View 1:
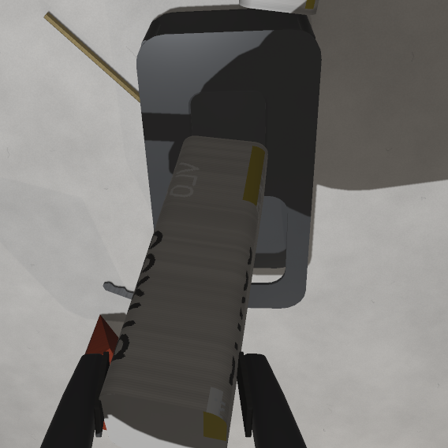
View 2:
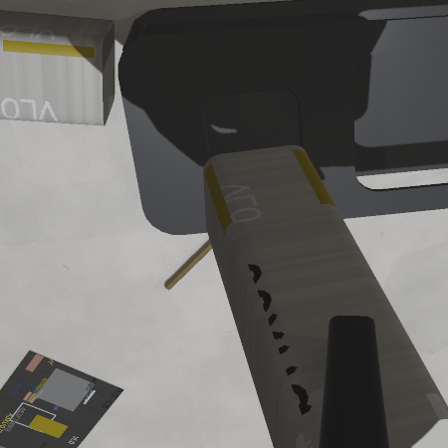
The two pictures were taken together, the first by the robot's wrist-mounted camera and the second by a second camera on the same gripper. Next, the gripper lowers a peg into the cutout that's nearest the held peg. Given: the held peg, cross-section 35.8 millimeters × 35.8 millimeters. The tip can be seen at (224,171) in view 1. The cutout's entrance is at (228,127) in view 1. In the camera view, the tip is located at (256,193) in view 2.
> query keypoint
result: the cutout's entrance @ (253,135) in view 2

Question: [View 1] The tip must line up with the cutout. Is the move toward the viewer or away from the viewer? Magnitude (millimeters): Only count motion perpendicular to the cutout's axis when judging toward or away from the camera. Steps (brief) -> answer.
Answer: View 1: tip at (224,171), cutout at (228,127)
View 2: tip at (256,193), cutout at (253,135)
Let g be the gap along the axis, d the offset away from view 1's camera, and s the offset to the right in view 1
s ≈ -1.0 mm
In view 1 it looks 19.0 mm out along the axis: 0.43 g + 0.9 d = 19.0
In view 2 it looks -1.0 mm across the axis (right is positive): 1.0 d + 0.05 s = -1.0
Solving: g = 46.2 mm, d = -1.0 mm
Answer: away, 1.0 mm

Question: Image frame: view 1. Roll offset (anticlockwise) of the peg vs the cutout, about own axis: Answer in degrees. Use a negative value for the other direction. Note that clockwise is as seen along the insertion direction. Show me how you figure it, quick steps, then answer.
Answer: Across its tip, its midline runs from (183,166) to (265,176)
Matched to the cutout, that would run from (183,168) to (266,174)
So it's rolled about 4° clockwise
Answer: -4

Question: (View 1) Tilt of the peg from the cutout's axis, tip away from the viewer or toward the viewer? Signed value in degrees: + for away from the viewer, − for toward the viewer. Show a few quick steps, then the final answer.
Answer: Tip at (224,171)
50 mm back along its center line: (203,259)
If it were straight, that would be at (221,241)
The difference has a component of 21.3 px away from the viewer
At about 2.18 px/mm, that's 21.3 / 2.18 = 9.8 mm
Its back end leans asin(9.8 / 50) = 11° that way, so its tip points toward the viewer
Answer: -11

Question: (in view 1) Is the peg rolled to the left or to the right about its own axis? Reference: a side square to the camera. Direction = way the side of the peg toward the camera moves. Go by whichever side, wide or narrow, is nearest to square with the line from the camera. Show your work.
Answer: Across its tip, its midline runs from (183,166) to (265,176)
Square to the camera, that would run from (183,162) to (265,180)
So it's rolled about 8° to the left
Answer: left

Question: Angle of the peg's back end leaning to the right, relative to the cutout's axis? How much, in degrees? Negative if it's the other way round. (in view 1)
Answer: -7

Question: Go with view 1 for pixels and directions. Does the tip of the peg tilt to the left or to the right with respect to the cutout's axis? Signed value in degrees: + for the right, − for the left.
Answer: 7
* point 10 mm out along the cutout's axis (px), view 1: (227,136)
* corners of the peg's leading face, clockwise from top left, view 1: (182,134), (269,143), (263,205), (184,196)
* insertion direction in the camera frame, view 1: [0.10, -0.52, 0.85]
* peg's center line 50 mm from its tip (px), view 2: (297,289)
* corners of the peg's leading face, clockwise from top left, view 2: (202,156), (307,143), (304,225), (207,241)
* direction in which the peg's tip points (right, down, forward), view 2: [-0.34, -0.55, 0.76]
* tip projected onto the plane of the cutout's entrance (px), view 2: (251,138)
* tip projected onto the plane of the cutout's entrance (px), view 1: (226,125)

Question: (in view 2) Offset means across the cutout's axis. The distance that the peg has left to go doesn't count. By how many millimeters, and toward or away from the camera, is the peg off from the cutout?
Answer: 1.0 mm away from the camera.
